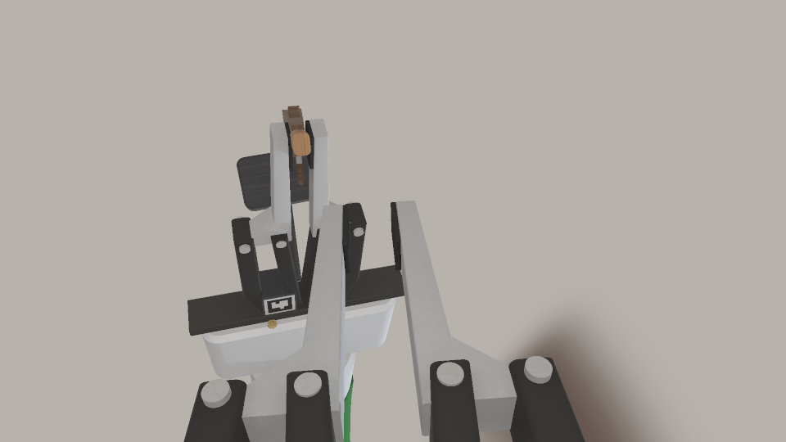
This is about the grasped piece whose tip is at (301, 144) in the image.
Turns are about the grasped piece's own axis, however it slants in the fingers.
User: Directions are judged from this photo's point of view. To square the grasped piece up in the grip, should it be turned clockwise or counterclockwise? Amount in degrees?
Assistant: 0°
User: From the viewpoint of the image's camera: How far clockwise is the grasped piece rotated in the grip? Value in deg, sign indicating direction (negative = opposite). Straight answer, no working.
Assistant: 0
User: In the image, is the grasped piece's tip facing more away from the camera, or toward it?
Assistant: Toward
